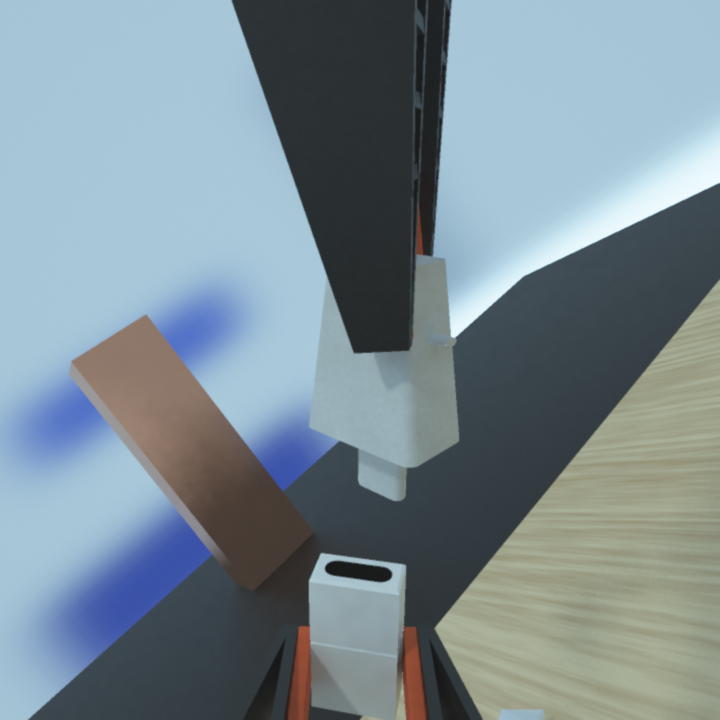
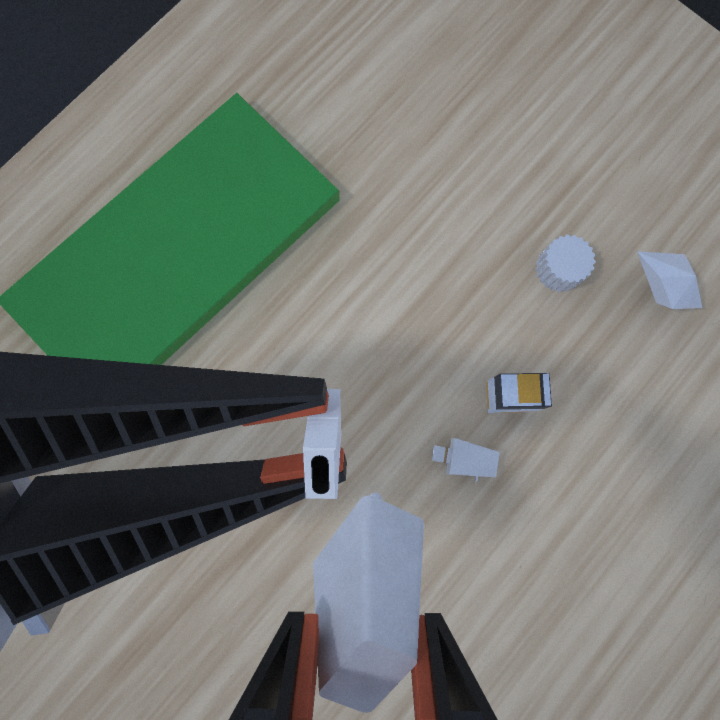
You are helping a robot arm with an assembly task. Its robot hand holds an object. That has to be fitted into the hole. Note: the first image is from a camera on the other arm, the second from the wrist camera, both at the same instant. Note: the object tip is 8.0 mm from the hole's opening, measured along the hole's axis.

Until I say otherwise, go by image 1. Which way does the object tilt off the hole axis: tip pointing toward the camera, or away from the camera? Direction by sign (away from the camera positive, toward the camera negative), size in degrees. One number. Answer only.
0
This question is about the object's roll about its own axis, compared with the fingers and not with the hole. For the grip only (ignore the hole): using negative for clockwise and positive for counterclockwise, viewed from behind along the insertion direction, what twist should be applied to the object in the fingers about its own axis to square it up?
30°
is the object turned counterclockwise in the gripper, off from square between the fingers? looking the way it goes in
no
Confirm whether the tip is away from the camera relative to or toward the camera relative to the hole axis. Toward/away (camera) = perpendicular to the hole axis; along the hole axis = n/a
Away
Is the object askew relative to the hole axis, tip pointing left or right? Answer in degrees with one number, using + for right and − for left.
0
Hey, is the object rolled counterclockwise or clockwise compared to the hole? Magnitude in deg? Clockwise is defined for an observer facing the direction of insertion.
30° clockwise
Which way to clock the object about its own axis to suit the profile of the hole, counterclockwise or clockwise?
Counterclockwise
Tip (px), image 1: [381, 490]
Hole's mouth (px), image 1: [358, 571]
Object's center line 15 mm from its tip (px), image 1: [383, 400]
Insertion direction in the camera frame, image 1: [-0.01, 0.94, 0.33]
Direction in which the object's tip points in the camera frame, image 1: [-0.01, 0.94, 0.33]
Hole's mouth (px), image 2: [320, 475]
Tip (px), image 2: [367, 507]
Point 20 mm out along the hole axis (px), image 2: [312, 547]
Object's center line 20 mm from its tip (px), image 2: [367, 589]
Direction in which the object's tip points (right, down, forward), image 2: [0.01, -0.47, 0.88]
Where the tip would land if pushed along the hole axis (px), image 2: [367, 481]
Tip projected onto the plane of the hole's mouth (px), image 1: [380, 534]
